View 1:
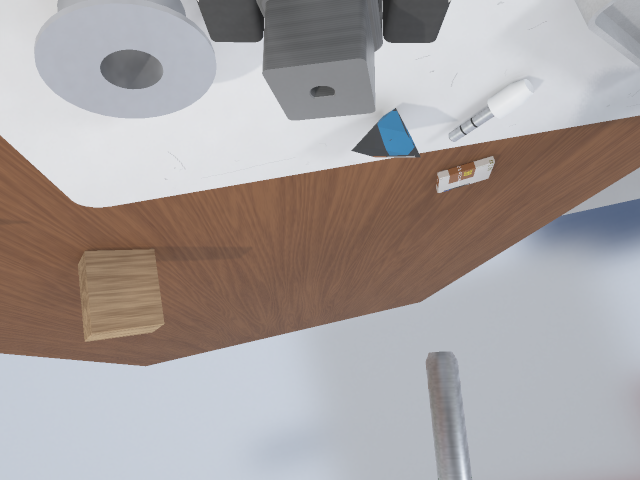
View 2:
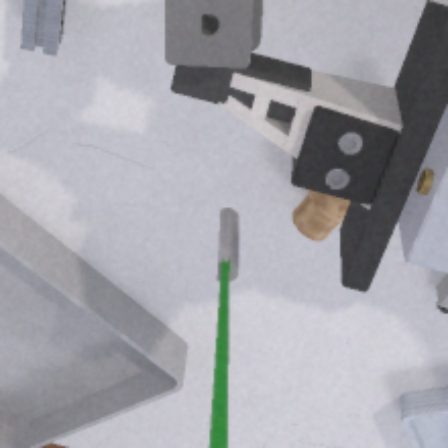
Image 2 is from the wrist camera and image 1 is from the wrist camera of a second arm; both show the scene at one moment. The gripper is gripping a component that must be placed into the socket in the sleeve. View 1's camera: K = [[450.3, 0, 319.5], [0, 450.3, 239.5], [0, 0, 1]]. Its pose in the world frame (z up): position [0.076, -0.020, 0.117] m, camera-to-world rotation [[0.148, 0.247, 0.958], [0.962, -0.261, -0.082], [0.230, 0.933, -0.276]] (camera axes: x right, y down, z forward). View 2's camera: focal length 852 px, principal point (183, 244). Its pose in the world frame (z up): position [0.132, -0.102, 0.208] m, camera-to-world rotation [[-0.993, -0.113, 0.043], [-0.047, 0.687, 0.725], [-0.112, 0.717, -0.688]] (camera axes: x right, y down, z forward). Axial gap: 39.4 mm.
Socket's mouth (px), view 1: (322, 93)
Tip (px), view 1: (440, 352)
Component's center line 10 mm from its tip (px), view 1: (451, 445)
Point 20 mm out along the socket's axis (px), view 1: (321, 214)
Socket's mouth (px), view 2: (208, 24)
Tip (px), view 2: (227, 214)
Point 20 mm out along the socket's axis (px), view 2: (196, 64)
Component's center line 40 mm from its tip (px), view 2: (219, 416)
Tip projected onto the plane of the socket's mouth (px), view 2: (242, 110)
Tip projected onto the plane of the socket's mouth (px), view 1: (425, 54)
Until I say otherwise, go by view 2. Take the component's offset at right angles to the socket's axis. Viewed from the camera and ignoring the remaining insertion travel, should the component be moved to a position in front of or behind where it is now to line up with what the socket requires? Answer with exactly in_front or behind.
in_front
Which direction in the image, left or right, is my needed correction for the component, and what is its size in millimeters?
Left, 9.2 mm
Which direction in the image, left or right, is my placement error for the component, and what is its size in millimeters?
Right, 9.2 mm
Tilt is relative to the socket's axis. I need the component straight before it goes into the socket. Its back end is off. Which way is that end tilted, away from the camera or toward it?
Away from the camera.
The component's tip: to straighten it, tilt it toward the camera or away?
Away, by 3°.
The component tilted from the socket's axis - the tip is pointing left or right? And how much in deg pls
Left, 3 degrees
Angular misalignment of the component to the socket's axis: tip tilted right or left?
Left
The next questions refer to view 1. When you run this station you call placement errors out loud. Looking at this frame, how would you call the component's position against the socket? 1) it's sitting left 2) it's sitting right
2
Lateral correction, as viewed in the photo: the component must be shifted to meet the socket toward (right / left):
Left
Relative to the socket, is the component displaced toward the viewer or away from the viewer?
Toward the viewer
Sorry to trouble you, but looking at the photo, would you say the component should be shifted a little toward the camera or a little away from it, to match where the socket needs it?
away
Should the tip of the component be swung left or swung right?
It should be swung right.
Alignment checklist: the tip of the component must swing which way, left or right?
right
